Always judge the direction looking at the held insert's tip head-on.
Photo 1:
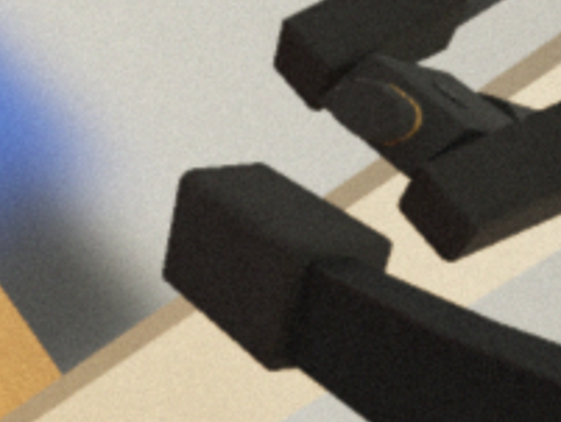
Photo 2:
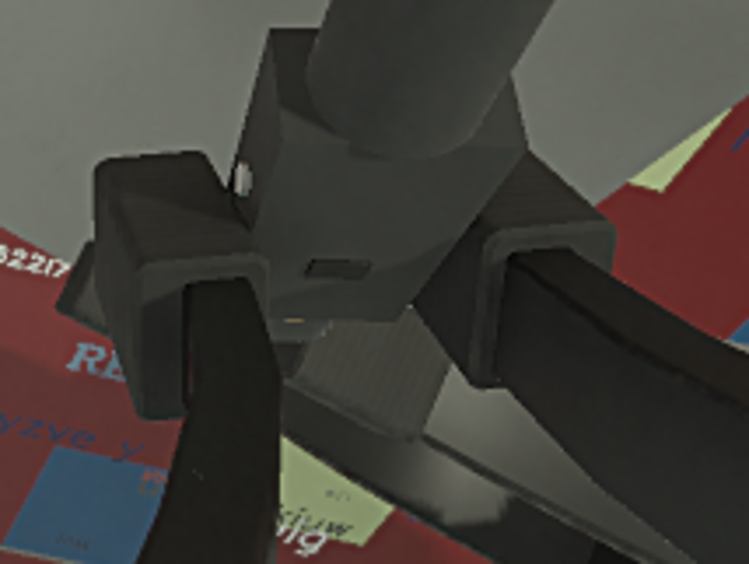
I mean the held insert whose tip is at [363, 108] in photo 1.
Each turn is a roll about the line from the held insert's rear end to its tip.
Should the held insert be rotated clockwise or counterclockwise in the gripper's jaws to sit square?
clockwise
